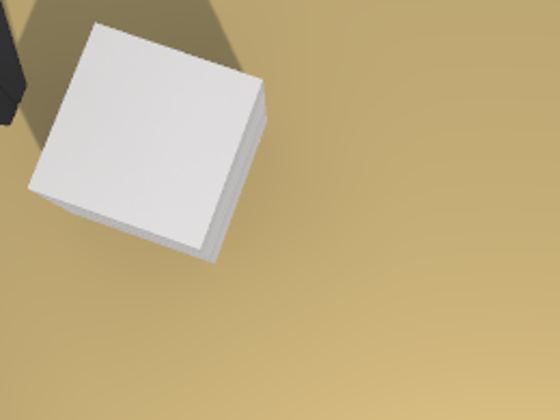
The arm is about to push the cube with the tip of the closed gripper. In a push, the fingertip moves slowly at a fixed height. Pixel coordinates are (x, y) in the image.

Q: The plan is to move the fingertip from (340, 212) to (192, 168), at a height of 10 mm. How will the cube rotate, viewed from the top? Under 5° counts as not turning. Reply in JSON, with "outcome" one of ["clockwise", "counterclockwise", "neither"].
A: {"outcome": "neither"}
